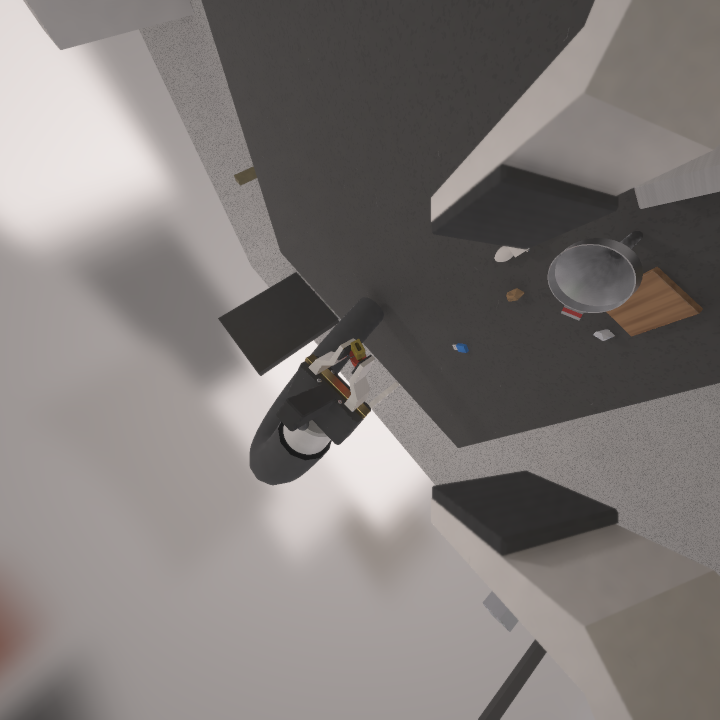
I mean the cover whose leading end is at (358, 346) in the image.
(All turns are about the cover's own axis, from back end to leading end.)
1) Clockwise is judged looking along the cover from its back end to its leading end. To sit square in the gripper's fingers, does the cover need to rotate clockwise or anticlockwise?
Clockwise
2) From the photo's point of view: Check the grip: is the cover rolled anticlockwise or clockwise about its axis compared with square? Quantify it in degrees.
18° clockwise
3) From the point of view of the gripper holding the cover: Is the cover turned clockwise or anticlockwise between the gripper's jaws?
Anticlockwise
